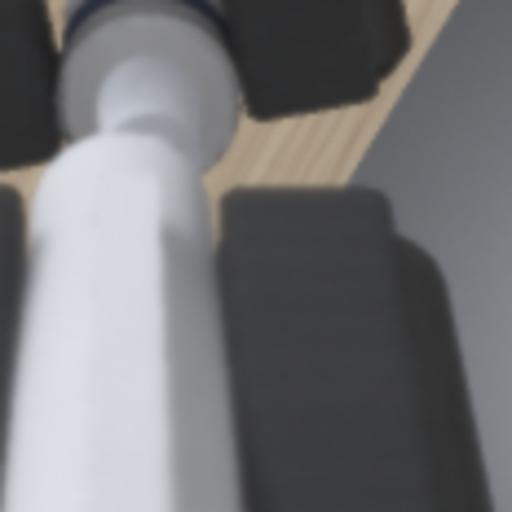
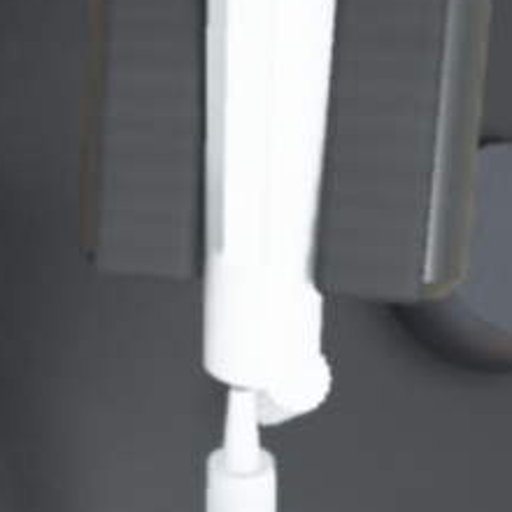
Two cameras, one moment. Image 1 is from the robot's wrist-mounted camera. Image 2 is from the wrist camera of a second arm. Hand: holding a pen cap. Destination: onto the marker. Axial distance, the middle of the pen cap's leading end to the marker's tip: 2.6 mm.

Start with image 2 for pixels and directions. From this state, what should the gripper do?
Tilt the pen cap's rear end 3.5° toward the camera, pivoting on its leading end. Move the pen cap 1.7 mm left and 0.6 mm away from the camera. Then slide it straight on.
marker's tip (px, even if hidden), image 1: (152, 204)
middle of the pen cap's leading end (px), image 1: (121, 214)
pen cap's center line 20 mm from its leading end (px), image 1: (121, 378)
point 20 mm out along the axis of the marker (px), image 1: (158, 338)
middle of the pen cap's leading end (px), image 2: (260, 365)
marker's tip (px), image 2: (241, 387)
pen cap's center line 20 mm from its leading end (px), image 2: (266, 145)
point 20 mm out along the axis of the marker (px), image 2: (242, 177)
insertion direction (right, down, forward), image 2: [0.01, 0.91, 0.41]
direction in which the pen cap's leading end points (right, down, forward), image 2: [0.00, 0.94, 0.35]
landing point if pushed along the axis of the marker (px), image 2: (260, 391)
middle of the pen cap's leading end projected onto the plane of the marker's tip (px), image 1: (121, 200)
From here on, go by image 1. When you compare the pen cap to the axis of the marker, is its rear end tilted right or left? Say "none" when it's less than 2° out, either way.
none
